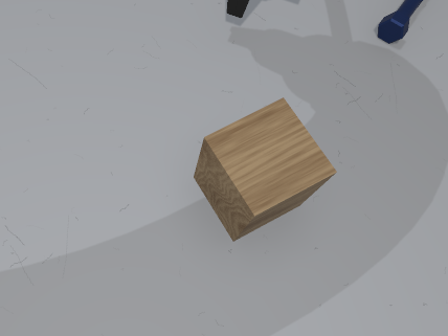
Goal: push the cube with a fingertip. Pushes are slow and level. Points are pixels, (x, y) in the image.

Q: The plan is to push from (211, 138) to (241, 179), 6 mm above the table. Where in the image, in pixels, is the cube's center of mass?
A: (256, 174)

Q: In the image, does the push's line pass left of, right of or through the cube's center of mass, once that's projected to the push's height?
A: Through it

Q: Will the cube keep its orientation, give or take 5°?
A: Yes
